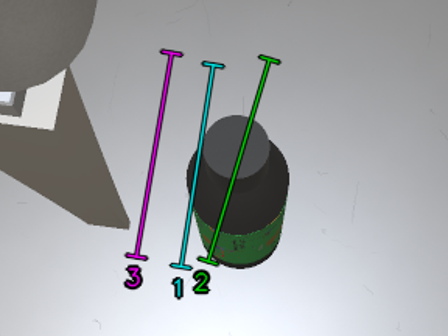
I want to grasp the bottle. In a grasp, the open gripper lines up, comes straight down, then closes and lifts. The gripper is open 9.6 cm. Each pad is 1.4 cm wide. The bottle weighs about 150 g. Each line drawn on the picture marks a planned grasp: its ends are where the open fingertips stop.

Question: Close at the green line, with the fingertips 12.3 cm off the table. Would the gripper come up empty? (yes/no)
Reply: no
